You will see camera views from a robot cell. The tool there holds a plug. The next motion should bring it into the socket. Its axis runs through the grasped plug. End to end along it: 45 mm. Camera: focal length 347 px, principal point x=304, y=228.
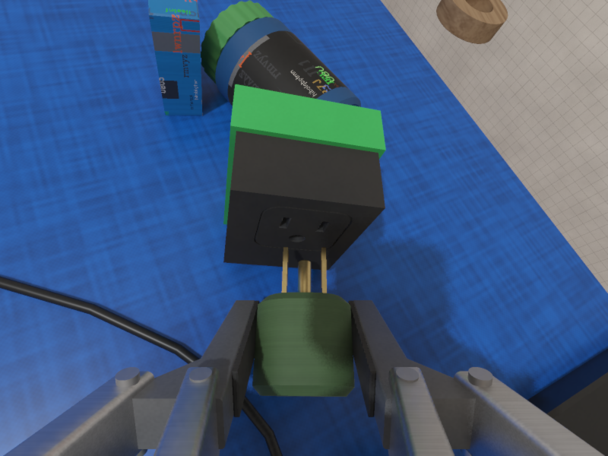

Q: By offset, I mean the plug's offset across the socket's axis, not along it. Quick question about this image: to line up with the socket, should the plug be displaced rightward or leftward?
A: It should be displaced leftward.

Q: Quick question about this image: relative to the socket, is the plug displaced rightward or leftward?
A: It's displaced rightward.

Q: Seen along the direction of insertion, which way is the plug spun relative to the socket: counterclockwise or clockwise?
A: It's spun counterclockwise.

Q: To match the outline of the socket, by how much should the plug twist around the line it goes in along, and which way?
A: Clockwise, 14°.

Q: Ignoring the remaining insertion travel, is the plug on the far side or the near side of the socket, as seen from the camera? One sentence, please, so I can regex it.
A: It is on the far side.

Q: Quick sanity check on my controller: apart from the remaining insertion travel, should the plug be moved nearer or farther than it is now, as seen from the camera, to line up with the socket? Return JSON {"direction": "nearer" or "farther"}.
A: {"direction": "nearer"}

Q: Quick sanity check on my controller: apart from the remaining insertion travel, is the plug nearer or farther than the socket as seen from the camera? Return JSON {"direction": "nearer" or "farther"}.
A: {"direction": "farther"}
